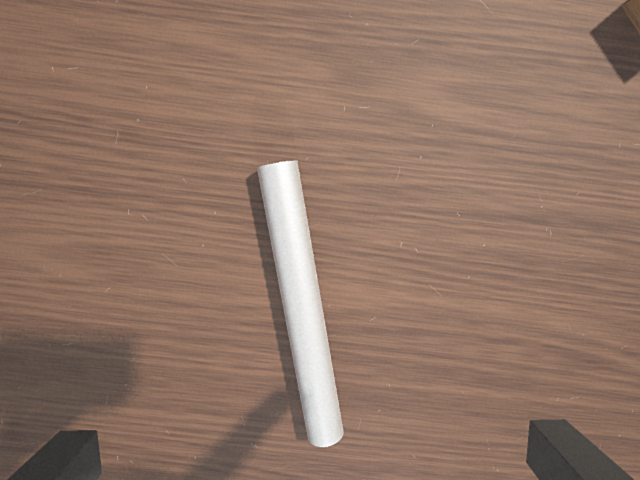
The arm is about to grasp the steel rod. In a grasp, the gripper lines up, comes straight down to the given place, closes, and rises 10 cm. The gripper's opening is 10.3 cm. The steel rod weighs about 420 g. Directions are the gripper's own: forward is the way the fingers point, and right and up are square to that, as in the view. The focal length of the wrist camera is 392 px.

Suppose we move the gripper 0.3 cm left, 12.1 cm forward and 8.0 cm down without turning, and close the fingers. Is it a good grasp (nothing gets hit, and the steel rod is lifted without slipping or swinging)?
No

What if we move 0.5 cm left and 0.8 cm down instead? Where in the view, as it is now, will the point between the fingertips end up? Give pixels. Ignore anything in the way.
(297, 476)

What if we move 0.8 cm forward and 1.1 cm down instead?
(316, 462)

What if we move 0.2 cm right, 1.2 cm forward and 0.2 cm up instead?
(320, 409)

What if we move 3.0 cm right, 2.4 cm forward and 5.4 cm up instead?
(418, 212)
